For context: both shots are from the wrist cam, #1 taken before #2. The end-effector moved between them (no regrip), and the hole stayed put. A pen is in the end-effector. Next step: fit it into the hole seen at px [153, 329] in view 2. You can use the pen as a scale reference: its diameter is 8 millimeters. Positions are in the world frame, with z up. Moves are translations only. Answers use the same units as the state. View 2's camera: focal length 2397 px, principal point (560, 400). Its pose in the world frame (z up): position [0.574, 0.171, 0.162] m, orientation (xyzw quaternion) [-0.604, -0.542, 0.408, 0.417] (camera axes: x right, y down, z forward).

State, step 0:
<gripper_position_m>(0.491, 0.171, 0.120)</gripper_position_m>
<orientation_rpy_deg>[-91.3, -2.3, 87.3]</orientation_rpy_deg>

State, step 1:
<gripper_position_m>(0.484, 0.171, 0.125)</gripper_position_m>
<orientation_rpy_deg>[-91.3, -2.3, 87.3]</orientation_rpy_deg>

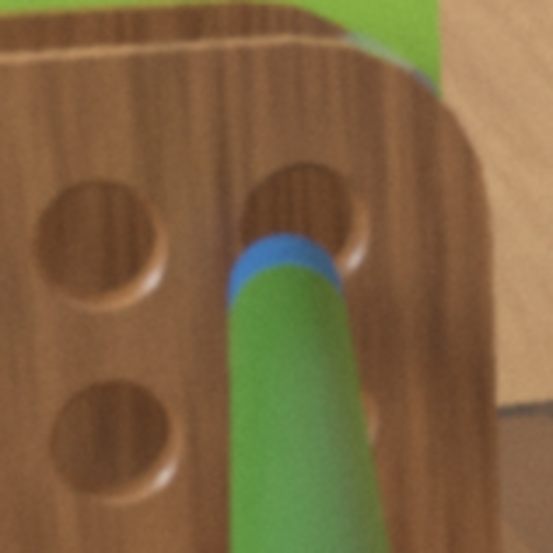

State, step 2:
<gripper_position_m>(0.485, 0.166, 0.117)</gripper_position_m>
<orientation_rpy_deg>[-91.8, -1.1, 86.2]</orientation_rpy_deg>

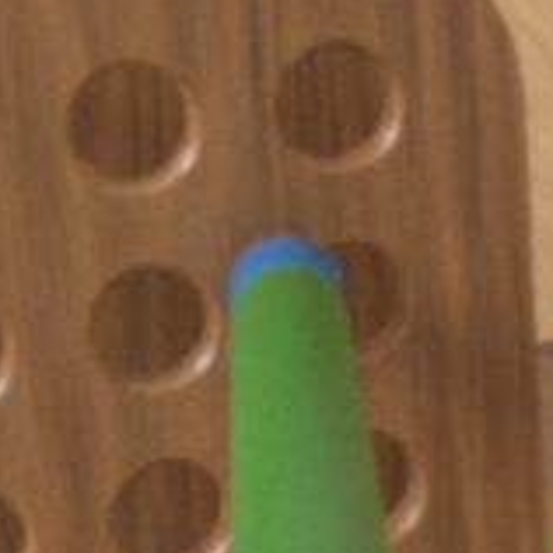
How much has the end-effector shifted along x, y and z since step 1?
(0.001, -0.005, -0.008)
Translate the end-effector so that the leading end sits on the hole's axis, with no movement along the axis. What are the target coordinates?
(0.487, 0.157, 0.114)
